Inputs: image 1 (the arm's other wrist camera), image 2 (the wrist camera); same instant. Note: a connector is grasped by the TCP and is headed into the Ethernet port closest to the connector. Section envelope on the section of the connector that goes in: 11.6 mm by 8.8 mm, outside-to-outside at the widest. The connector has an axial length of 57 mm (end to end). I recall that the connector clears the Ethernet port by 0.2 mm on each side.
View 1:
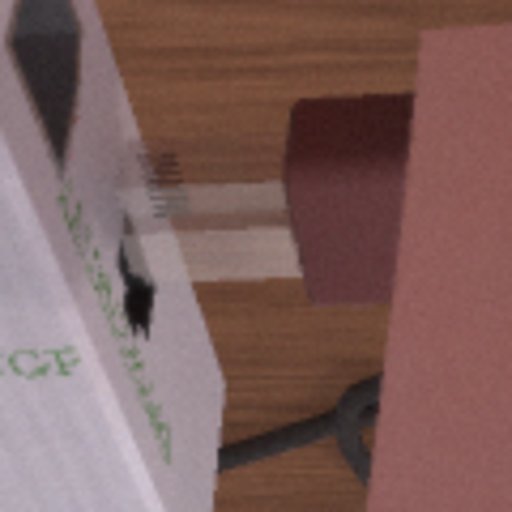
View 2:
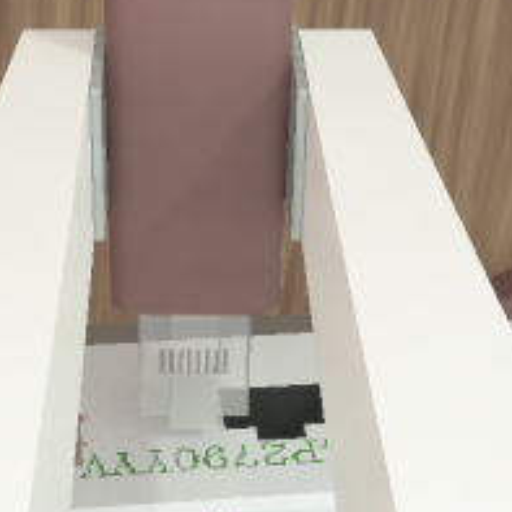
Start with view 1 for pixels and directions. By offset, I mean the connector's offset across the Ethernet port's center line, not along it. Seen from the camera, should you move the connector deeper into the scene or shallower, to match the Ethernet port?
Deeper
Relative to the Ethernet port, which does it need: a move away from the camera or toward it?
away
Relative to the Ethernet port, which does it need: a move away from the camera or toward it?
away
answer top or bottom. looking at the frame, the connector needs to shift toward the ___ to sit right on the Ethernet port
bottom
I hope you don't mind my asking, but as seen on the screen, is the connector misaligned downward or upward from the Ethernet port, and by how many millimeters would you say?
Upward, 5.8 mm
